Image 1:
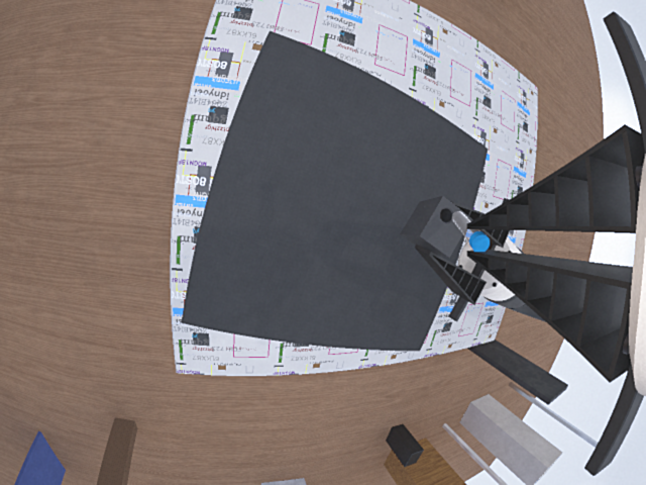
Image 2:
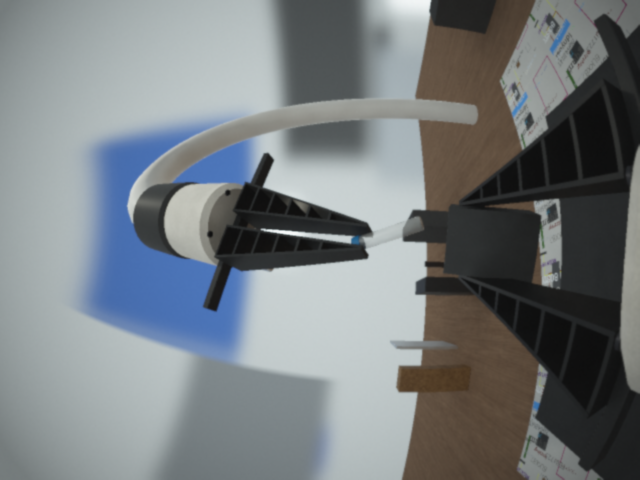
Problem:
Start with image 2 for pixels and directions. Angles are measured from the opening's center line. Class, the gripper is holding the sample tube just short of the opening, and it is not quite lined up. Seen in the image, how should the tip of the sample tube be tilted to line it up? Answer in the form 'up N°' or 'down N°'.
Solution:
down 23°
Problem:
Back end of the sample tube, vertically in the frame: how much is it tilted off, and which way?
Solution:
23°, down
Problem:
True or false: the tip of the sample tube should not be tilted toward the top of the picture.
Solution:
True
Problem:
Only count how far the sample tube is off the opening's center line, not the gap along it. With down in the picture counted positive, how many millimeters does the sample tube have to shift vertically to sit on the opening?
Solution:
-1.1 mm
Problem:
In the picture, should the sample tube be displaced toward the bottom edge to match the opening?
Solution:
No
